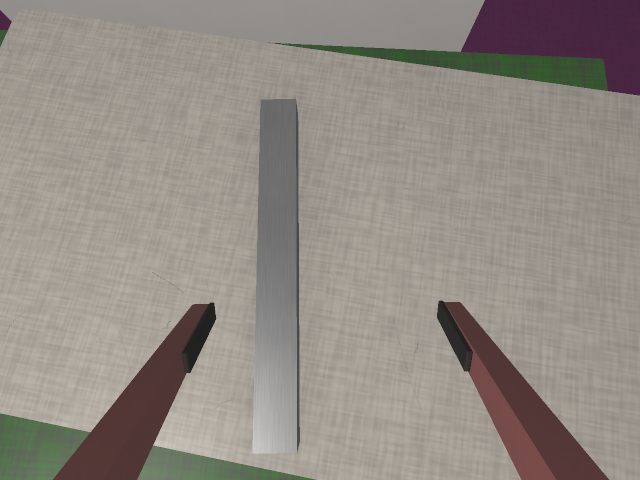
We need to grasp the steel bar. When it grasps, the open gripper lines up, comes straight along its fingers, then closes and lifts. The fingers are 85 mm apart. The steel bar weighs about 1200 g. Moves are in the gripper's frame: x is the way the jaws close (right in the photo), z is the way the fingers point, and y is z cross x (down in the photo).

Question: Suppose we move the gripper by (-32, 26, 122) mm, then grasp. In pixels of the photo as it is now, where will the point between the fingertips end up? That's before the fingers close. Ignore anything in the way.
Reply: (280, 250)

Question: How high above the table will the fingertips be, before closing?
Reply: 11 mm

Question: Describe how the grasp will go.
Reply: It's held firmly, and lifts cleanly.
